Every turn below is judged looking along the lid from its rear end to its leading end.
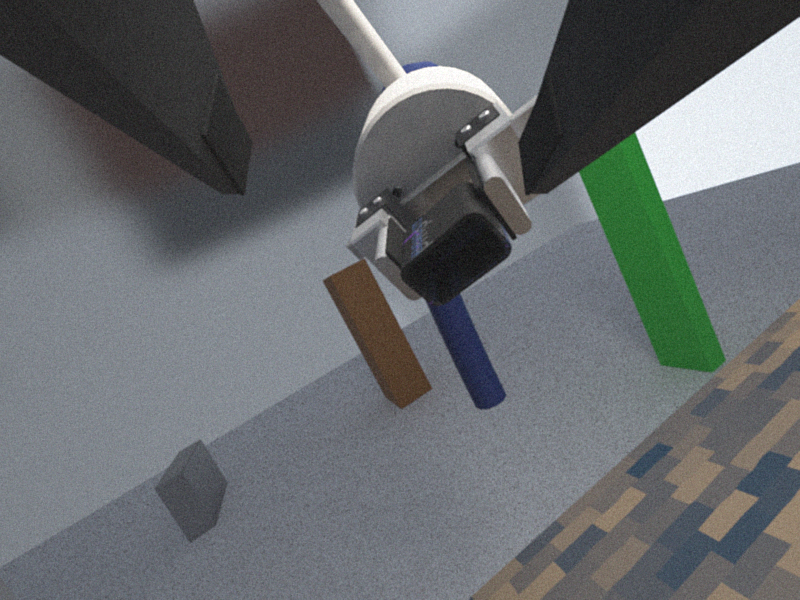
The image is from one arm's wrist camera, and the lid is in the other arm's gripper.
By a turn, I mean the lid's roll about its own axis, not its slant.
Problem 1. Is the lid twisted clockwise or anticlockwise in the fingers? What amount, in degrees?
clockwise, 6°
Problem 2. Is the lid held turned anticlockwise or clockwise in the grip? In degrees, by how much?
clockwise, 6°
